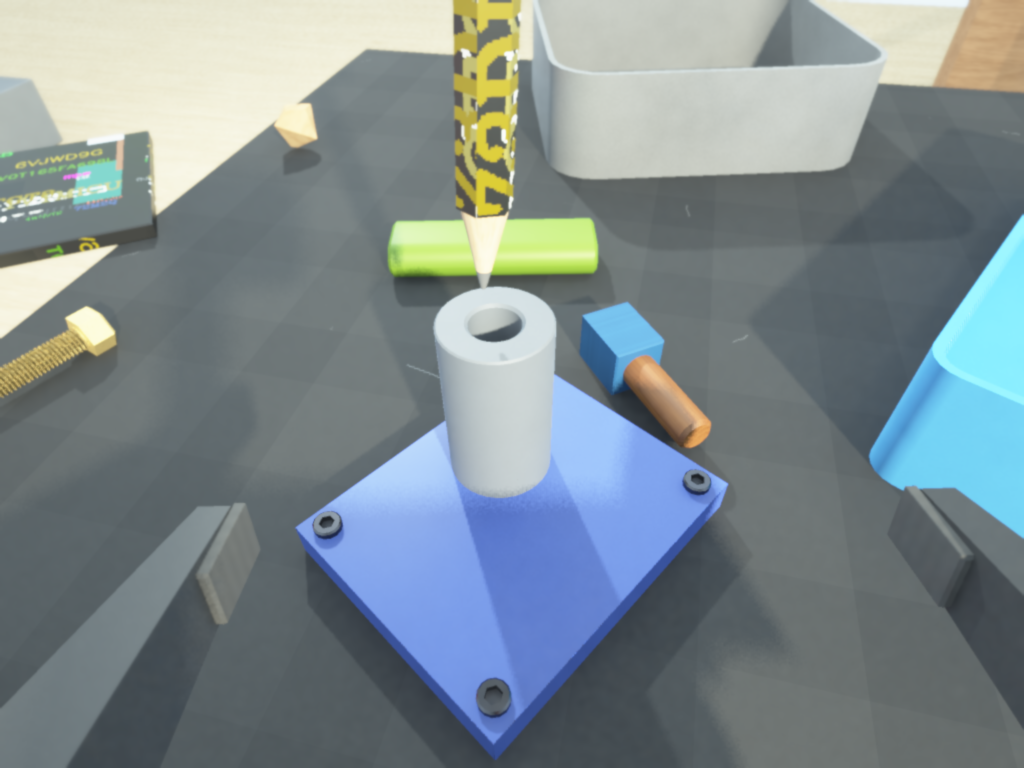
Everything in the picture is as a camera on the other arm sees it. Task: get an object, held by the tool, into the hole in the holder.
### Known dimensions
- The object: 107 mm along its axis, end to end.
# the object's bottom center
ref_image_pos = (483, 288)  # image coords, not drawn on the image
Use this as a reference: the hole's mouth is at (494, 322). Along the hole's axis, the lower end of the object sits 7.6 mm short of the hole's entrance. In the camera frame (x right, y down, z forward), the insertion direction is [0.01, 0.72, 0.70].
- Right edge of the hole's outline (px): (522, 320)
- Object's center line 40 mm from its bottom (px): (486, 72)
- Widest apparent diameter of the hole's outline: 55 px
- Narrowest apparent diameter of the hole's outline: 35 px
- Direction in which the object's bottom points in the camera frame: [-0.04, 0.77, 0.64]
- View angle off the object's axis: 58.6 degrees
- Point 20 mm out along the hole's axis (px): (491, 237)
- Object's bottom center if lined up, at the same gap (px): (493, 292)
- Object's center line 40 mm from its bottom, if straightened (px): (471, 77)
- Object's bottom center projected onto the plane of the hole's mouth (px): (485, 318)
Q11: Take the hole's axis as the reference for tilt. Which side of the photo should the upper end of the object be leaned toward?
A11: The left.
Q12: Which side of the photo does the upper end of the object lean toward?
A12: The right.
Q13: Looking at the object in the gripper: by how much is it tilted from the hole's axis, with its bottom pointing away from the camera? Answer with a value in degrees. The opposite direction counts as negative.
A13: -4.2
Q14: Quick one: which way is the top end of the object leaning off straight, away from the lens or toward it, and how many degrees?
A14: Away from the lens, 4.2°
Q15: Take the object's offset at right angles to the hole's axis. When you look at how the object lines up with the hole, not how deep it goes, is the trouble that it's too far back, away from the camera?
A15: Yes
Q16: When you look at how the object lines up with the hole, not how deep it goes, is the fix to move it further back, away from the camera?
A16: No
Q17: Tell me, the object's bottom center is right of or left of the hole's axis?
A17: Left
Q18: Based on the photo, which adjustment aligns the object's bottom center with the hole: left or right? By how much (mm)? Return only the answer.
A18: Right, 2.0 mm
